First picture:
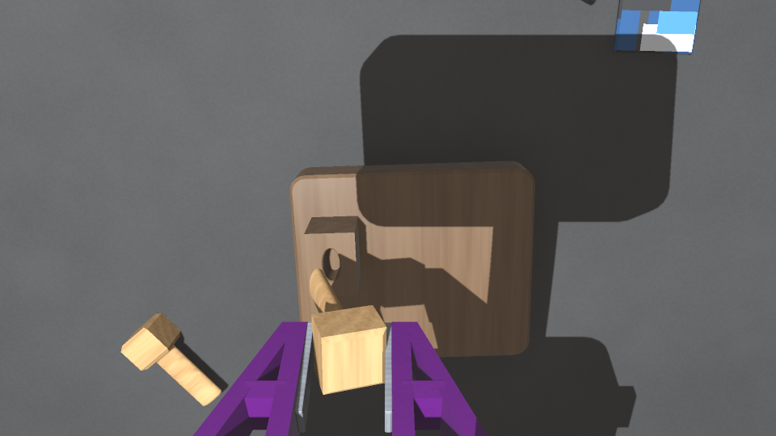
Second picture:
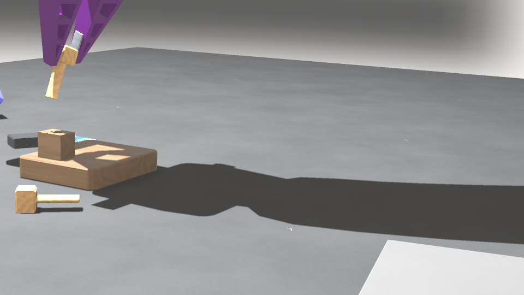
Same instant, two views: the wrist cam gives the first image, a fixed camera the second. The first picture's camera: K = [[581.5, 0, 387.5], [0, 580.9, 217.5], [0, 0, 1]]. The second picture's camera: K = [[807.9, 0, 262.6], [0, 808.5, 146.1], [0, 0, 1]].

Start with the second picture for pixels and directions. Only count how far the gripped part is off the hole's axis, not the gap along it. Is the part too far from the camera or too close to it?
Too far from the camera, by 1 mm.
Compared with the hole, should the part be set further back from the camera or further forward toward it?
Further forward
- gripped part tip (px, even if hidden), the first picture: (317, 284)
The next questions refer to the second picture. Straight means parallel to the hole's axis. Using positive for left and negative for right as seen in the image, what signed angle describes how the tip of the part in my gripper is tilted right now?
15°
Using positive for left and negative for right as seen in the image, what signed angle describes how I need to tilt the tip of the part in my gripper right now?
-15°
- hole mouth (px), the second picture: (56, 132)
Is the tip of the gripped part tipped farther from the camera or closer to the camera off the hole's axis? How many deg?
11 degrees closer
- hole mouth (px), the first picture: (331, 265)
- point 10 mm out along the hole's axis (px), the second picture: (56, 114)
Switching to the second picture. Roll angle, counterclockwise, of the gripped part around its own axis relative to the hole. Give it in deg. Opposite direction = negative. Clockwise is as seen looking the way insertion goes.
-2
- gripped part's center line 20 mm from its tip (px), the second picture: (60, 63)
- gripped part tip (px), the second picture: (50, 98)
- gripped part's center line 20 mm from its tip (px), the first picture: (340, 332)
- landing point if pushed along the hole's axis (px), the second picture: (51, 131)
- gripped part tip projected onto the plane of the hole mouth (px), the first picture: (326, 254)
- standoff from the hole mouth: 19 mm
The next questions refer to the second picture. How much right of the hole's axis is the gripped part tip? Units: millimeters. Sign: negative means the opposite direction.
-3
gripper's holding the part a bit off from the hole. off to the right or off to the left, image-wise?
to the left
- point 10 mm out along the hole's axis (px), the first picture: (327, 280)
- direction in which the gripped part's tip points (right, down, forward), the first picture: [-0.32, -0.33, 0.89]
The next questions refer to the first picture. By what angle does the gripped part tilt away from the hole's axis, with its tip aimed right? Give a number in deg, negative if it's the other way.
-19
